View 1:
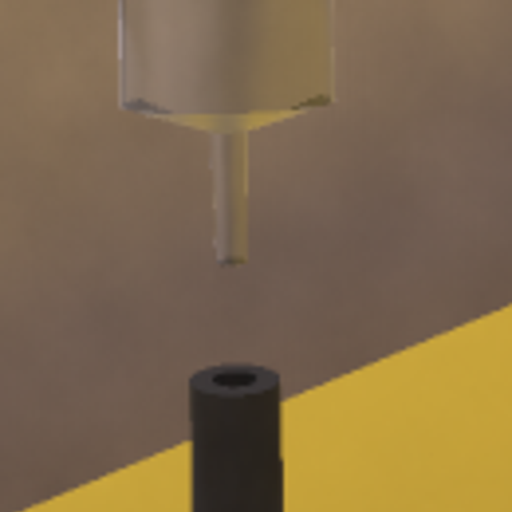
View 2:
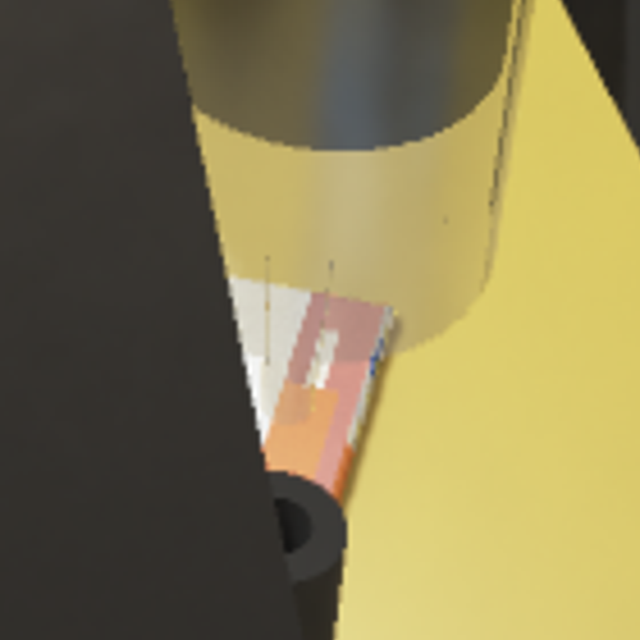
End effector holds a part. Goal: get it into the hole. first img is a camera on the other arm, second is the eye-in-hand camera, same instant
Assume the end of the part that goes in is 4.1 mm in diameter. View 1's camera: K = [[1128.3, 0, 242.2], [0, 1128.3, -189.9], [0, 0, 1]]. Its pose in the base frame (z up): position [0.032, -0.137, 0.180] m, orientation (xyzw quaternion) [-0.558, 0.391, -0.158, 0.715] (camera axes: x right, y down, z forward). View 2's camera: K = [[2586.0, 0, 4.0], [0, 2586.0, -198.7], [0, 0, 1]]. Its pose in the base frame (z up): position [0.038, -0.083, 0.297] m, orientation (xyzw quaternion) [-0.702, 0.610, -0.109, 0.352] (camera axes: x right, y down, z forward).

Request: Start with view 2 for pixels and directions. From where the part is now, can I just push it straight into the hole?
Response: Yes. It's lined up and straight, so slide it straight in.
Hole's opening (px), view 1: [234, 379]
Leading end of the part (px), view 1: [231, 261]
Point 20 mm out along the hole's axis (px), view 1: [230, 180]
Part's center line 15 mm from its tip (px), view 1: [228, 116]
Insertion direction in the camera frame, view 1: [0.02, 0.99, -0.16]
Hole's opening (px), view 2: [277, 525]
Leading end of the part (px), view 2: [287, 406]
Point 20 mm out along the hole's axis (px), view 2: [298, 315]
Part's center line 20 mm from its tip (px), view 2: [308, 179]
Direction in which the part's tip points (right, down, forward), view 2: [0.00, 0.82, 0.57]
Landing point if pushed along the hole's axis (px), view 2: [275, 524]
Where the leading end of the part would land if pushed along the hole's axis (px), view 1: [234, 378]
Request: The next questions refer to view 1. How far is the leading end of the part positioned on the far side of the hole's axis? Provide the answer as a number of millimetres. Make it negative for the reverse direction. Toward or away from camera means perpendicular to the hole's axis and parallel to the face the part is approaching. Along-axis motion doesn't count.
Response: 0
